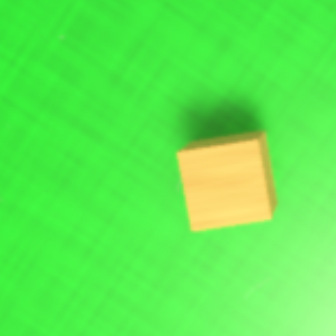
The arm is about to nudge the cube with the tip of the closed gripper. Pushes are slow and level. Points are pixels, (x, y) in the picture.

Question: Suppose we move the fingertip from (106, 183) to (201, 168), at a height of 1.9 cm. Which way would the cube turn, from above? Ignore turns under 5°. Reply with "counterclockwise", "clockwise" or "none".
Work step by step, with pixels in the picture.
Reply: In the picture, it goes mostly right.
The center of mass is at (229, 179).
The push's line passes above the center of mass.
Pushing right, above the center of mass, turns it clockwise.
Answer: clockwise
